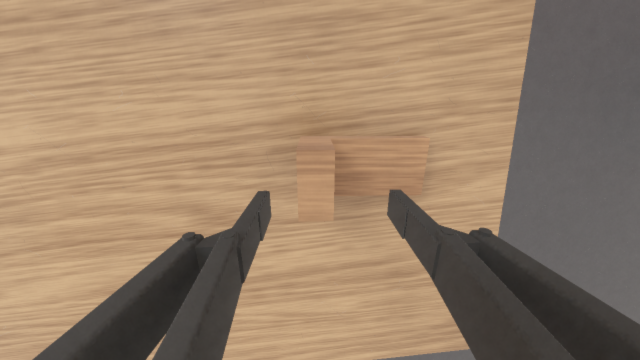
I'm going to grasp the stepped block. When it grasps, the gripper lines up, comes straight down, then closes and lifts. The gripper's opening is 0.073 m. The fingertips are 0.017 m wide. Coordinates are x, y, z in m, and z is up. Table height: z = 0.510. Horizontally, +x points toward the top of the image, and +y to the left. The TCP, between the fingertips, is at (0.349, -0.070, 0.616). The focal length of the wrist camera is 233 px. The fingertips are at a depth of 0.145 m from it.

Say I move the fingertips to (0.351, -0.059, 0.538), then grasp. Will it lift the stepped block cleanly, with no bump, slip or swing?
Yes
